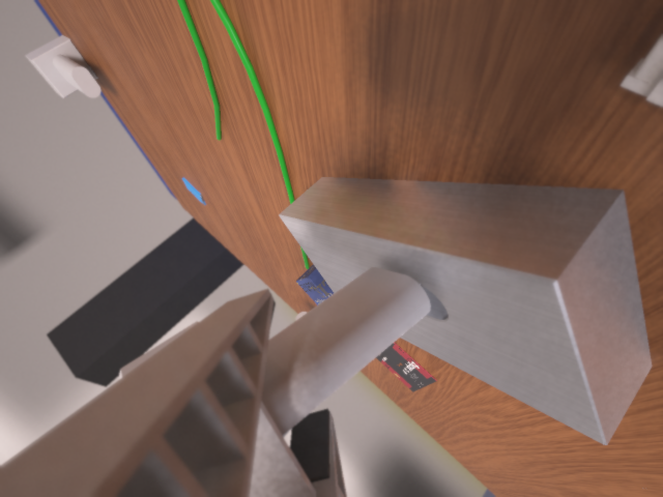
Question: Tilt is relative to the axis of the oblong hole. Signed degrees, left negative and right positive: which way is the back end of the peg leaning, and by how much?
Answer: -9°
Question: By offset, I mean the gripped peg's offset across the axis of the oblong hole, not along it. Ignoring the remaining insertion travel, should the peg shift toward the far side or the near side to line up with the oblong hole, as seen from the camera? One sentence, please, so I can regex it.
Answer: It should shift toward the far side.
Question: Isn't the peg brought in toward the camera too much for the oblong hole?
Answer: Yes
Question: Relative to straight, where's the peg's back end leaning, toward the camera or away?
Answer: It's leaning toward the camera.
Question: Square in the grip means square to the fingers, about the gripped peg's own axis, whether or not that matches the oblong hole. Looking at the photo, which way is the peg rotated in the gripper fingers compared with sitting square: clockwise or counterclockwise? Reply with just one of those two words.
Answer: counterclockwise
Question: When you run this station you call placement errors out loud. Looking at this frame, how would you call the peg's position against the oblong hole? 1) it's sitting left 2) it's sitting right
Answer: 1
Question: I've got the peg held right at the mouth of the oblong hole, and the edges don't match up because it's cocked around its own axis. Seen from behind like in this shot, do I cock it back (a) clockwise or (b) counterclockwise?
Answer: a
